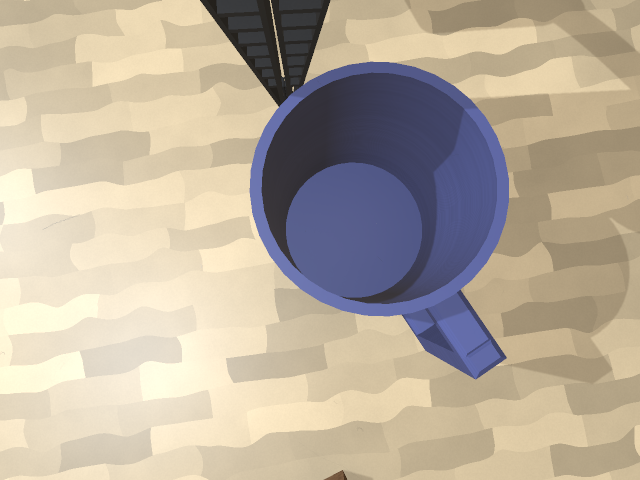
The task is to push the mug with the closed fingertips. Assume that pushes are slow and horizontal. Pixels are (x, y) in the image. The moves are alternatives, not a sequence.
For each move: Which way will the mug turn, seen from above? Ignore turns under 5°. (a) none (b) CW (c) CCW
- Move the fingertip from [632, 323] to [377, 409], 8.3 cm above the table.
b
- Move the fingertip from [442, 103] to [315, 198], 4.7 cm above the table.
c
